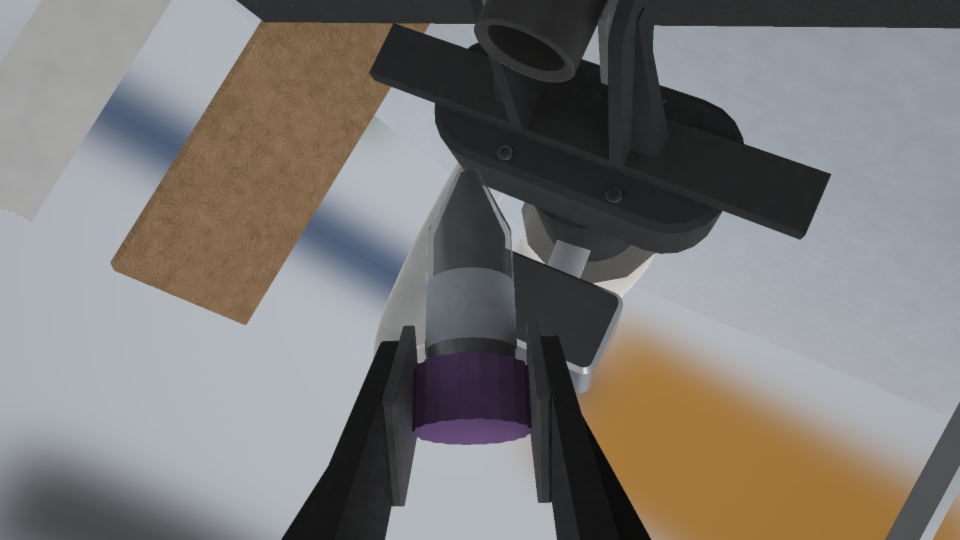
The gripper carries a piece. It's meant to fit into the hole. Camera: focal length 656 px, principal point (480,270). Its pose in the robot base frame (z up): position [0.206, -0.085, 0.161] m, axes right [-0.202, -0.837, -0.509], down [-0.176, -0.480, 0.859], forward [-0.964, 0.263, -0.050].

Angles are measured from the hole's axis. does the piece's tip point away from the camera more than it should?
yes

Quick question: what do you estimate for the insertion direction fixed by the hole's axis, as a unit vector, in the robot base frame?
[0.02, 0.10, -0.99]

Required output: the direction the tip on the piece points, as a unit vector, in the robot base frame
[-0.26, 0.56, -0.78]

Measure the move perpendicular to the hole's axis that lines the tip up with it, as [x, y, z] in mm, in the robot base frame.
[0.0, 0.0, 0.0]

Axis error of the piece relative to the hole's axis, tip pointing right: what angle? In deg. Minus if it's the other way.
-21

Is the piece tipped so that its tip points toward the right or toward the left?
Its tip points toward the left.

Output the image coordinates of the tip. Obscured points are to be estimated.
(468,171)

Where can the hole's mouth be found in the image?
(523,53)

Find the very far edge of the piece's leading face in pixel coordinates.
(467,176)

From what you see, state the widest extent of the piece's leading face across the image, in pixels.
20 px

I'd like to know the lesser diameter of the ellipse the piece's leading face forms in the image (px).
11 px

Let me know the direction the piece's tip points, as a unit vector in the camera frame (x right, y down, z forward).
[-0.02, -0.90, 0.44]

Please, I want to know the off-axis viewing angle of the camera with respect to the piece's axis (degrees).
55°

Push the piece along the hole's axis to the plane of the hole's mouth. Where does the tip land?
(523,54)

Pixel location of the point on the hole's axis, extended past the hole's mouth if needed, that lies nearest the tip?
(468,171)

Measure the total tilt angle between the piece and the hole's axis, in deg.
34°
